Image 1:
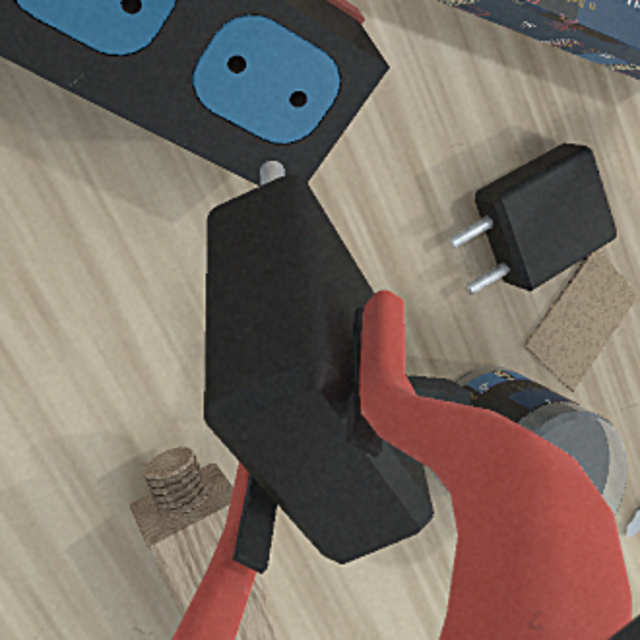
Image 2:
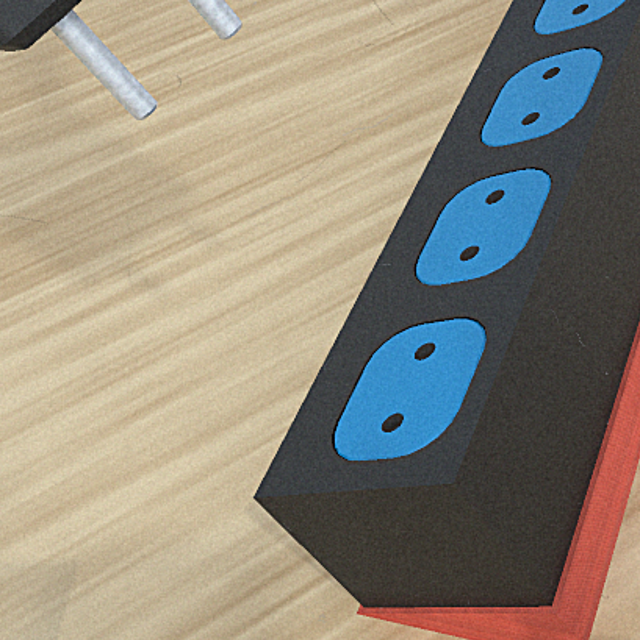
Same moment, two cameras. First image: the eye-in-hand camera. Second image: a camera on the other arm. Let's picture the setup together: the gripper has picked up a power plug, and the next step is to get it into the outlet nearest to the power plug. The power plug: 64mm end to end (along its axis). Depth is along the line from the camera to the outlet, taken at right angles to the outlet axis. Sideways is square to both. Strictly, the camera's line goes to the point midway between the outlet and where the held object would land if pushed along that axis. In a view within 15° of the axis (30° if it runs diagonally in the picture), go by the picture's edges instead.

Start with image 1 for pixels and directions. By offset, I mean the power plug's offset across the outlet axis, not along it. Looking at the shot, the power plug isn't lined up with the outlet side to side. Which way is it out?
Left
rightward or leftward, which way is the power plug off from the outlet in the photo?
leftward
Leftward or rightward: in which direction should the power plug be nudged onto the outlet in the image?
Rightward
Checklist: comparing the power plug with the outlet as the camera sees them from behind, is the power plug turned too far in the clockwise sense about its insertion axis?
Yes
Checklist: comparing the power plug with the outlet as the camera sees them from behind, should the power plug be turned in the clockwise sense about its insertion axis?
No
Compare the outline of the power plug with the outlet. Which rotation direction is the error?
Clockwise
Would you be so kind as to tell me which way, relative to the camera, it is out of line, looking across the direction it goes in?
Toward the camera
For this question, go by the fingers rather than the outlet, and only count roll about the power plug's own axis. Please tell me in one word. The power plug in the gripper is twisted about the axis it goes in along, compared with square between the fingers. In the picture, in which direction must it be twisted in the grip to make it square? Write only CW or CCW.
CCW
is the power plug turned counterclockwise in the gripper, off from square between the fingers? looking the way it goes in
no
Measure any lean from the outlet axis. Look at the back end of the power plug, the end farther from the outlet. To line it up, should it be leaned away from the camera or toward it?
Toward it
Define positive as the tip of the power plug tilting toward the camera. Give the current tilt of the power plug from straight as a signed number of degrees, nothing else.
4
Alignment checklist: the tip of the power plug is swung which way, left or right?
right
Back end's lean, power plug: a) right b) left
b
